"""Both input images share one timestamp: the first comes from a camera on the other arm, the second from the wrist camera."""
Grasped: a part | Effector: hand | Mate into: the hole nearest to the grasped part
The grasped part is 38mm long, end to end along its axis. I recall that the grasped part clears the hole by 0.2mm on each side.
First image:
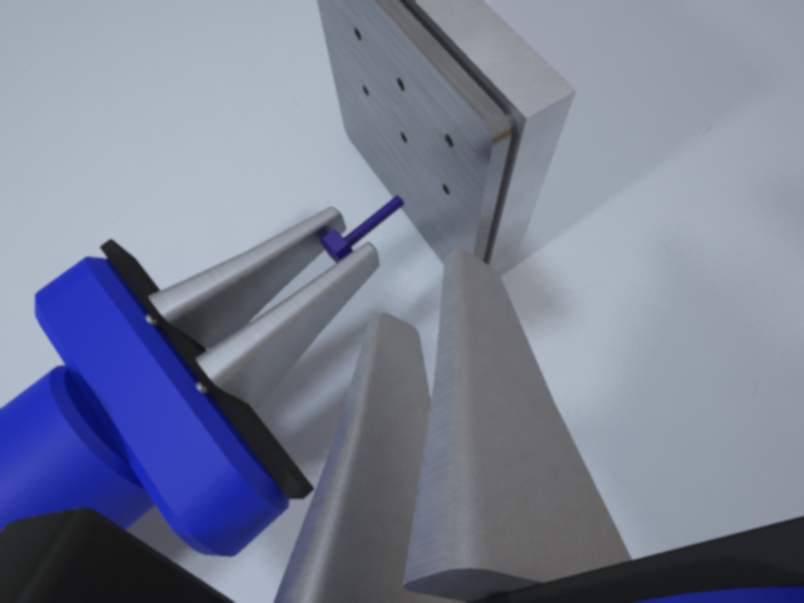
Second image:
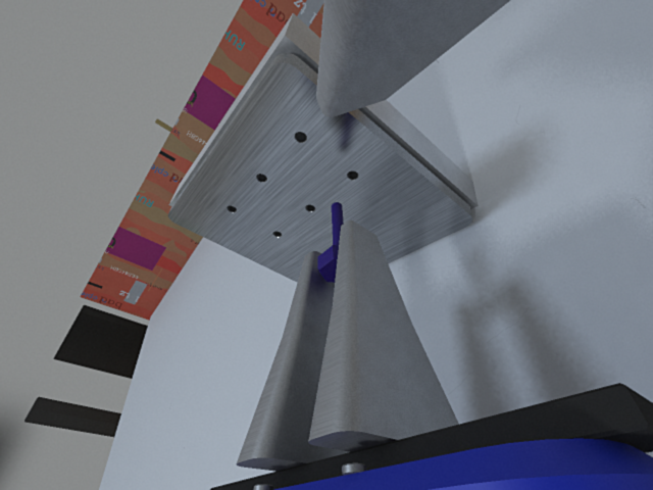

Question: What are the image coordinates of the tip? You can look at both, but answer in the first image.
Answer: (400, 199)
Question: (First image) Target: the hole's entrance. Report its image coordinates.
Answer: (445, 189)
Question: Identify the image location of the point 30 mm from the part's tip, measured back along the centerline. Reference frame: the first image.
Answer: (346, 243)
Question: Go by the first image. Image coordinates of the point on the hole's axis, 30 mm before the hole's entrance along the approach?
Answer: (387, 222)
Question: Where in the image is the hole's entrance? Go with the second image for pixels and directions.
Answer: (352, 175)
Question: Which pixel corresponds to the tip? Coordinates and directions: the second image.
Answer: (336, 206)
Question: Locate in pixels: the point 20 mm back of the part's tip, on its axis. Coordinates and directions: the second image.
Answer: (338, 238)
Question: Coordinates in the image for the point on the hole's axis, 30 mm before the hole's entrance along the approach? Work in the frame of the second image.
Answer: (348, 222)
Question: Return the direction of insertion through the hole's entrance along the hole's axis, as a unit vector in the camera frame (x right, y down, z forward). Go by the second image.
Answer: [0.11, -0.81, 0.57]
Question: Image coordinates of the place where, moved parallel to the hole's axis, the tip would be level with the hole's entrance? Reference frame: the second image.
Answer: (340, 175)
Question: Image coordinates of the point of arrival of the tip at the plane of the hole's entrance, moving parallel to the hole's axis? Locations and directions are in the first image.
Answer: (440, 177)
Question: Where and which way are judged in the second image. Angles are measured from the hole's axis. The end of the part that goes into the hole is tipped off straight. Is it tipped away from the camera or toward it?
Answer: away
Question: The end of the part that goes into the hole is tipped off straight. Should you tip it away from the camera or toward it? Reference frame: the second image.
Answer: toward
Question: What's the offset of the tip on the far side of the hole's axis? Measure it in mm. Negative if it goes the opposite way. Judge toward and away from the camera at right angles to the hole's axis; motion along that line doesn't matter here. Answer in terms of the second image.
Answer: 0
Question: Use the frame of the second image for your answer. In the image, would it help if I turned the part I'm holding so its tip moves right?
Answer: Yes
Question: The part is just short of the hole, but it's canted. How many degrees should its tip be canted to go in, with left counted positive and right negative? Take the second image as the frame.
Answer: -7°
